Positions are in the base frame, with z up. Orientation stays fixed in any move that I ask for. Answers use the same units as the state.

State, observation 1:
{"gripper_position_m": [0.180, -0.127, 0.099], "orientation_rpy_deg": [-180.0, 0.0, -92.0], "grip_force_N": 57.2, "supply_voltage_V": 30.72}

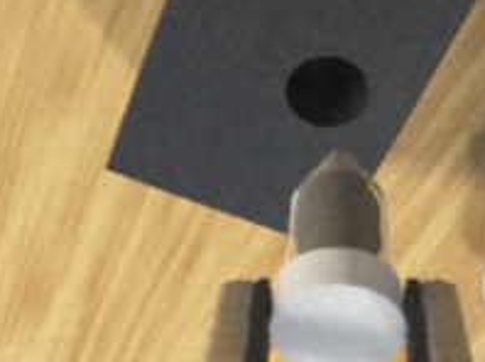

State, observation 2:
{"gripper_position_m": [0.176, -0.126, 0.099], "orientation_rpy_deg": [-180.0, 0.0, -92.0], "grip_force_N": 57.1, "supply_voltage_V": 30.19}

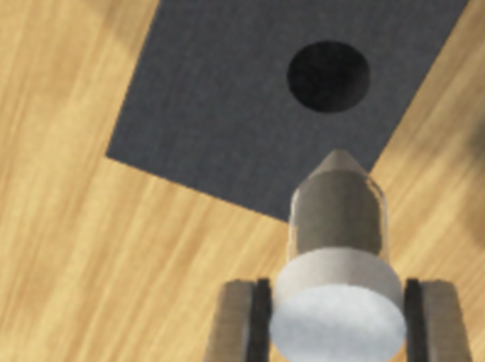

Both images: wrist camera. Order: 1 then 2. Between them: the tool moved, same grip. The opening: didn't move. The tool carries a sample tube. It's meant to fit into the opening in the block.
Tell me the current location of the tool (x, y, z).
[0.176, -0.126, 0.099]
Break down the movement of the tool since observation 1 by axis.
[-0.004, 0.001, 0.000]
